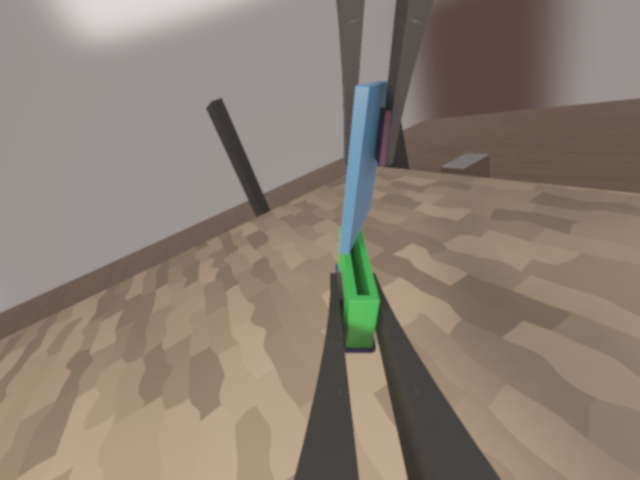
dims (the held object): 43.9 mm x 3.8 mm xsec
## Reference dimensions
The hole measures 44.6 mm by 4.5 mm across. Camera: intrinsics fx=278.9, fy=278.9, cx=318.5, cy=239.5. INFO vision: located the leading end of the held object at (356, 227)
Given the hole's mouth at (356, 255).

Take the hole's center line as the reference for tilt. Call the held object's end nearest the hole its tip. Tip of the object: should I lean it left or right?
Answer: Right.

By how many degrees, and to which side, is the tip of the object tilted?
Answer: 2° to the left

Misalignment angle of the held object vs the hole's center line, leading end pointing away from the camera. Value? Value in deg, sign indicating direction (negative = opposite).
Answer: -1

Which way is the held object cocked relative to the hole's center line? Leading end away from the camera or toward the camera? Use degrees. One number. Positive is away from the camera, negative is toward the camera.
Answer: -1

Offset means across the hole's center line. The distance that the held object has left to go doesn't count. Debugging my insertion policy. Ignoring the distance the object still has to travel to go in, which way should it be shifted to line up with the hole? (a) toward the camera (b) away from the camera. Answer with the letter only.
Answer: a

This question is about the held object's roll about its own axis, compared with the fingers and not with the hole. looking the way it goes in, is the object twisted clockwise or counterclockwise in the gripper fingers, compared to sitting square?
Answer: clockwise

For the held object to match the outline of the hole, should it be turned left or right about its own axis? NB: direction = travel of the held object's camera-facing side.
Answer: right

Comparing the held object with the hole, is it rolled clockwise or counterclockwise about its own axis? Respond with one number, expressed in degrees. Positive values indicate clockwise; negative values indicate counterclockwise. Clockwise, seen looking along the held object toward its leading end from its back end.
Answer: +20

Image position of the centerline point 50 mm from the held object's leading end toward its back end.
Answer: (373, 102)

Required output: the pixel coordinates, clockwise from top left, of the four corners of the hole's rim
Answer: (345, 227), (355, 227), (370, 295), (356, 295)

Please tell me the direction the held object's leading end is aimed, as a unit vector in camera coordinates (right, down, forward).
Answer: [-0.04, 0.85, 0.53]

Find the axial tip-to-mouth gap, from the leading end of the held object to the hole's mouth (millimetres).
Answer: 3.0 mm

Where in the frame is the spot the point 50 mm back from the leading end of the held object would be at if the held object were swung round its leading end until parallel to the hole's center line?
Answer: (367, 102)

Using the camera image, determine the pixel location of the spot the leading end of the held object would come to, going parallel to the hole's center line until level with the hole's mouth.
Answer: (356, 233)

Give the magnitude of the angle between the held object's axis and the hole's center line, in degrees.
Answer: 3°
